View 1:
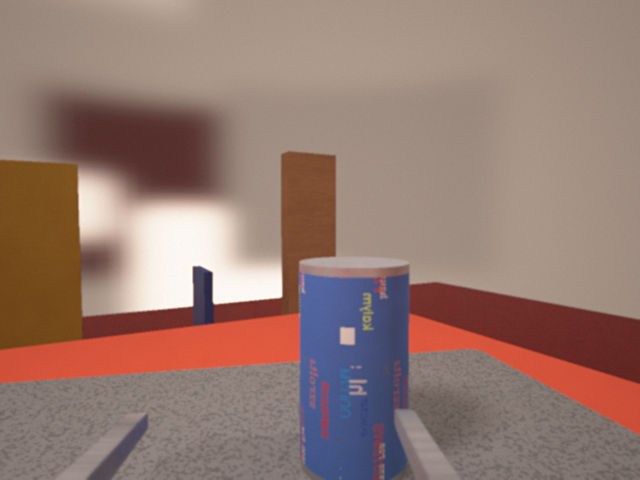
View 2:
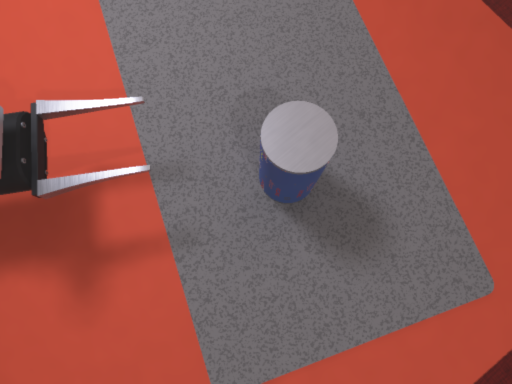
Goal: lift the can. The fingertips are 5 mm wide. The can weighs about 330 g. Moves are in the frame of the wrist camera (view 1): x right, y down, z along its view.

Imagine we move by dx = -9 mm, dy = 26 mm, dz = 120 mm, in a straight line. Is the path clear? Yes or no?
No

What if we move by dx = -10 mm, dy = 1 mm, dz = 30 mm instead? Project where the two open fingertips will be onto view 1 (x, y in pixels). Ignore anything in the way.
(158, 382) and (350, 380)
